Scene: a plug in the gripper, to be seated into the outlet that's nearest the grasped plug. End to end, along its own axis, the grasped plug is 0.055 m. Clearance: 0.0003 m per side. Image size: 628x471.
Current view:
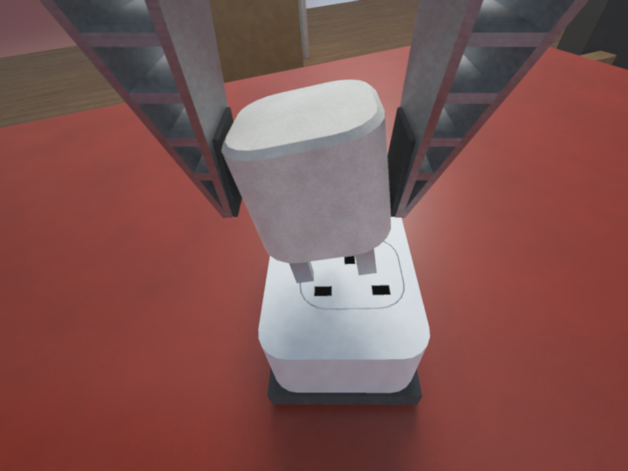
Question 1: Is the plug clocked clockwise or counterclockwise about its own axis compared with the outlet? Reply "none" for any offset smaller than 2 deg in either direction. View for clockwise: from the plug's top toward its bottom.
none

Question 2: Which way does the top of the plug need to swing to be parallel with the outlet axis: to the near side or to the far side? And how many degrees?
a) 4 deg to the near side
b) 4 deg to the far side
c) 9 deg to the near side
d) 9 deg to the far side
a

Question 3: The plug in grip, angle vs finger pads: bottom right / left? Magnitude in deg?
right, 12 deg

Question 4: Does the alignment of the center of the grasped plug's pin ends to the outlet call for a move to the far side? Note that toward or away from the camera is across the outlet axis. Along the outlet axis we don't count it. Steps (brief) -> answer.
Bottom at (334, 255), outlet at (350, 270)
Gap along the axis ≈ 10.9 mm
Pushed straight in, it lands at (335, 273)
Its miss has a component of 2.5 px to the near side
Scale that way ≈ 2.0 px/mm
Offset = 2.5 / 2.0 = 1.2 mm
Answer: yes

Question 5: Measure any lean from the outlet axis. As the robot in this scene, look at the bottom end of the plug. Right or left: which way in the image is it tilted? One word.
right

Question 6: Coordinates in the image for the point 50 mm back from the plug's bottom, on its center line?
(304, 129)

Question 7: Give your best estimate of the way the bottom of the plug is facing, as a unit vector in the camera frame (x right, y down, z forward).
[0.21, 0.73, 0.65]

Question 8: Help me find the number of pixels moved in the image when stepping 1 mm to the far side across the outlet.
2.0

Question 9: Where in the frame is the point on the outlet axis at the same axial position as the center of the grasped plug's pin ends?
(350, 253)
